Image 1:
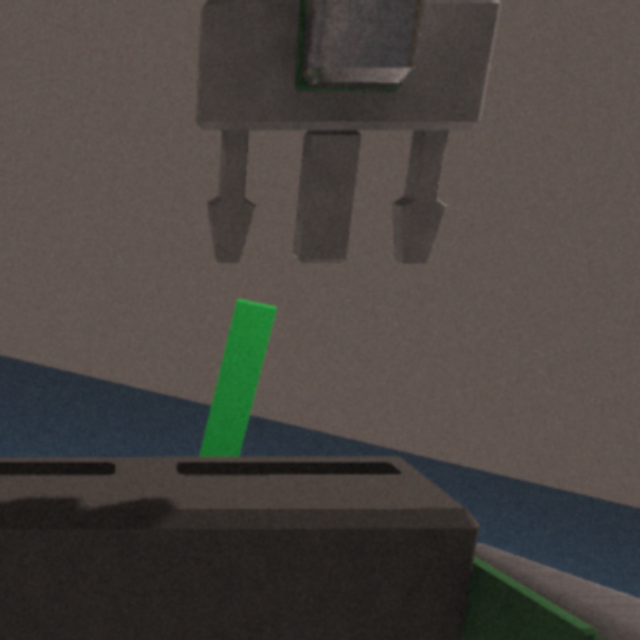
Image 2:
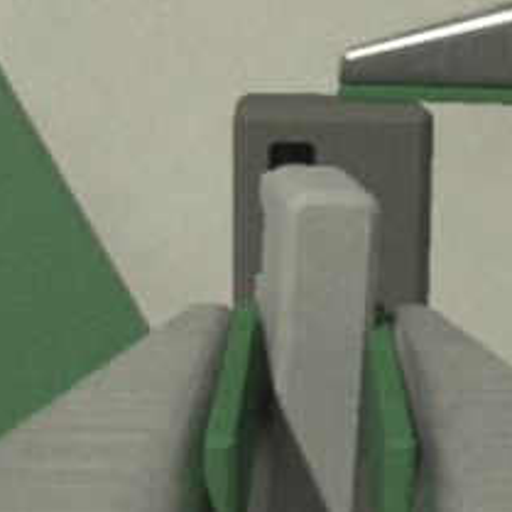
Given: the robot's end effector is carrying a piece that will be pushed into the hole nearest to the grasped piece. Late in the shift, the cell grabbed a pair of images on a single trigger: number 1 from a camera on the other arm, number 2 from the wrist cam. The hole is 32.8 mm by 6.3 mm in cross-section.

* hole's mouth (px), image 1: [286, 468]
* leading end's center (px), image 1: [318, 260]
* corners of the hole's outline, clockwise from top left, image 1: [173, 462], [389, 461], [404, 474], [178, 475]
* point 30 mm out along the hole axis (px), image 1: [302, 258]
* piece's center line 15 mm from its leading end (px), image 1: [331, 143]
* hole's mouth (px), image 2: [291, 263]
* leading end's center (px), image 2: [277, 302]
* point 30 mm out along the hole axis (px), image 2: [297, 327]
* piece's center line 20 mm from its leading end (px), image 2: [303, 359]
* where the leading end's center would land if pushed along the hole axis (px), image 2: [274, 242]
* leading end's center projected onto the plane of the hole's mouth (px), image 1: [301, 463]
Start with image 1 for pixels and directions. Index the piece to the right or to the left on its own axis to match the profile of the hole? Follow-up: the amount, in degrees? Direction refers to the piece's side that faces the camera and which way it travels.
right, 3°
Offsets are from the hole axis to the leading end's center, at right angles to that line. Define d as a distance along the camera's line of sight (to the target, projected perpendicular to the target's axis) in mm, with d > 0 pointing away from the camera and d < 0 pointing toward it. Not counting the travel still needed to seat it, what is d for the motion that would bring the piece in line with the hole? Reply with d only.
-2.8
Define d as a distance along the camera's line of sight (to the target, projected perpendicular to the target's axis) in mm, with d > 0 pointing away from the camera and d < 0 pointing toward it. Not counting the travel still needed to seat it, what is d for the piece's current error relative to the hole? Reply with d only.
2.8
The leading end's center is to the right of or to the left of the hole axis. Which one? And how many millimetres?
right, 2.2 mm
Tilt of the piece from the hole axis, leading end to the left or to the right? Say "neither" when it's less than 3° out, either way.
neither
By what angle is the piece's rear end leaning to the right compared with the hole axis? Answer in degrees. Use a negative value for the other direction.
2
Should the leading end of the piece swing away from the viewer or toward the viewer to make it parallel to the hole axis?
toward
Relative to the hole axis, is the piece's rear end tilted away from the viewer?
no
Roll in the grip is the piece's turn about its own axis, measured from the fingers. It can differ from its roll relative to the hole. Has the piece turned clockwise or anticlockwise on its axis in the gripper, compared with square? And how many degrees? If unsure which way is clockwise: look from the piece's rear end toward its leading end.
clockwise, 3°
